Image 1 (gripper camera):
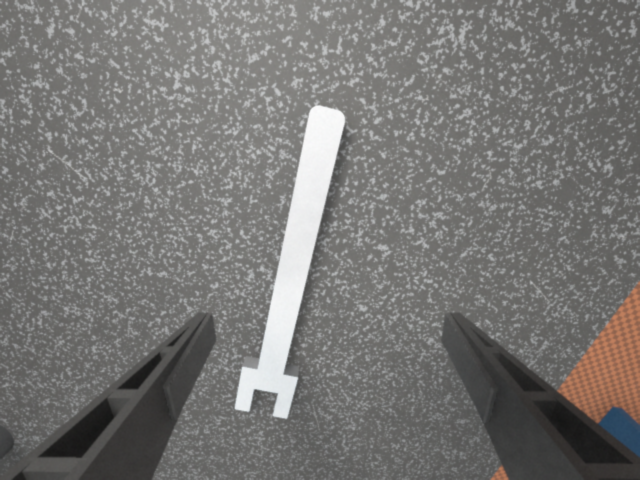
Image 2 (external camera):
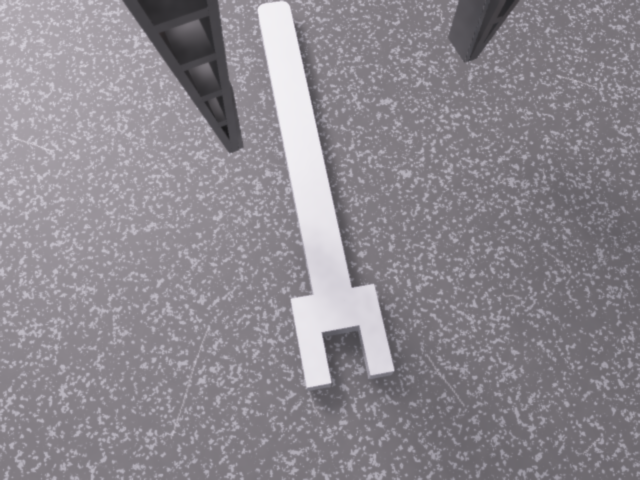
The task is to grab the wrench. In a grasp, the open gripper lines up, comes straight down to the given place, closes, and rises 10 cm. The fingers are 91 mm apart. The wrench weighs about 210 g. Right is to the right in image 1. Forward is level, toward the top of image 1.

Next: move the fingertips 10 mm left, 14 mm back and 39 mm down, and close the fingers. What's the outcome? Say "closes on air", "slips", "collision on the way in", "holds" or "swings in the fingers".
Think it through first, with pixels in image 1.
Open fingertips: [224, 301] and [394, 301]
Their height above the table: 5 mm
Way in: clear.
The fingers overlap it by 4 mm from their tips.
Width at the pads: 17 mm
Once gripped, the pads press on it head-on.
Weight: about 210 g
Center of mass: [286, 300], 0 mm horizontally from the middle of where it's gripped
The pads can hold that.
Answer: holds

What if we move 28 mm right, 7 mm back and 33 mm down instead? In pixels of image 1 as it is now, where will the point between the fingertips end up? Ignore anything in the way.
[381, 297]

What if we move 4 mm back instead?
[327, 334]
